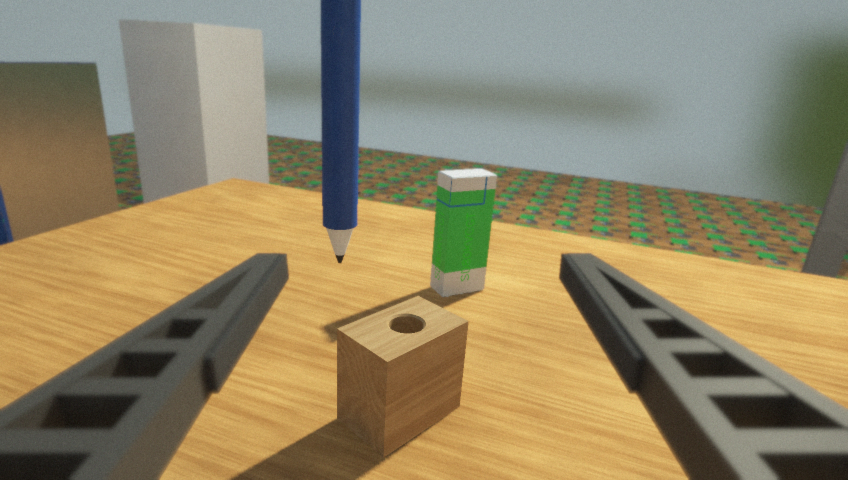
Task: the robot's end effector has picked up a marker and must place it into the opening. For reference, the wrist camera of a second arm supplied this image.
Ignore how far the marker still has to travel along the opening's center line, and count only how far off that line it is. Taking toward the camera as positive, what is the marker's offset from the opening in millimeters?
2.5 mm
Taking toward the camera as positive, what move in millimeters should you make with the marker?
-2.5 mm
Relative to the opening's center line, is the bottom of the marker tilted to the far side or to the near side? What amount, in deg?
0 degrees
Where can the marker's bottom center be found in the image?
(339, 262)
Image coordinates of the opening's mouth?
(406, 323)
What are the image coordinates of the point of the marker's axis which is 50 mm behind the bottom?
(340, 114)
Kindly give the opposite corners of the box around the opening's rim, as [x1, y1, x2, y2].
[388, 314, 423, 332]
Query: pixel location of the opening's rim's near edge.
(407, 332)
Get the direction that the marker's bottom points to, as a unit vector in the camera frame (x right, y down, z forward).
[-0.06, 0.94, 0.35]
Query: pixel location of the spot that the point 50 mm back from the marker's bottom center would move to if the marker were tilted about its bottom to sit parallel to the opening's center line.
(340, 114)
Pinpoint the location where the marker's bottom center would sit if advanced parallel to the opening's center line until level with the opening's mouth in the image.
(339, 325)
